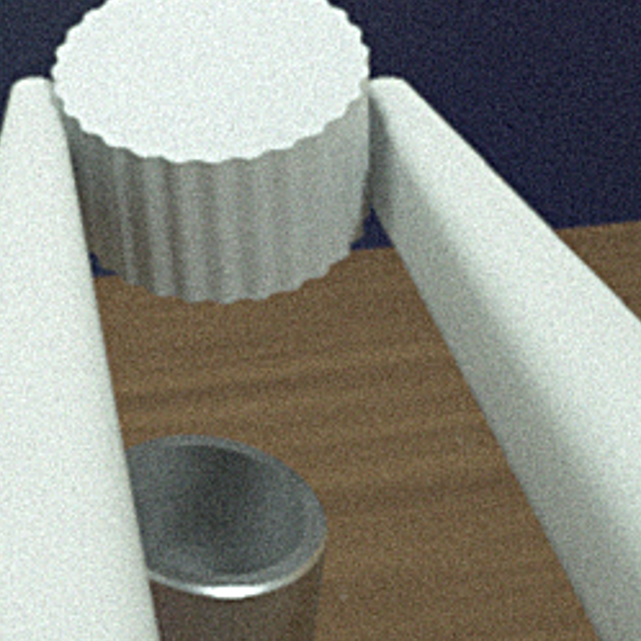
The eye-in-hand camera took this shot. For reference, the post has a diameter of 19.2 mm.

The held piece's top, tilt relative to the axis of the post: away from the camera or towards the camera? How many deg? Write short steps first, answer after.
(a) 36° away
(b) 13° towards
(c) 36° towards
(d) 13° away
If it were straight, the held piece would be seen about 61° from end-on
It's seen about 48° from end-on
Its top leans 61 - 48 = 13° towards the camera, so its bottom points away from the camera
=> b

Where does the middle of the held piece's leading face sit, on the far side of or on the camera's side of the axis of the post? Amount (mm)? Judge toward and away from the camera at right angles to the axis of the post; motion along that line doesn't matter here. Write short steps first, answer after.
Bottom at [217, 197], post at [207, 506]
Gap along the axis ≈ 19.0 mm
Pushed straight on, it lands at [202, 379]
Its miss has a component of 125.6 px away from the camera
Scale that way ≈ 7.24 px/mm
Offset = 125.6 / 7.24 = 17.3 mm
=> Far side, 17.3 mm

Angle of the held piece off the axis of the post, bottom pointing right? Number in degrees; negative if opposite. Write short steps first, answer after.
Bottom at [217, 197]
10 mm back along its center line: [211, 108]
If it were straight, that would be at [226, 94]
The difference has a component of 14.1 px left
At about 12.09 px/mm, that's 14.1 / 12.09 = 1.2 mm
Its top leans asin(1.2 / 10) = 7° that way, so its bottom points right
=> 7

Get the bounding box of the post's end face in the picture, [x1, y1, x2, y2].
[90, 432, 328, 592]

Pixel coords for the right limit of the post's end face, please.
[328, 524]
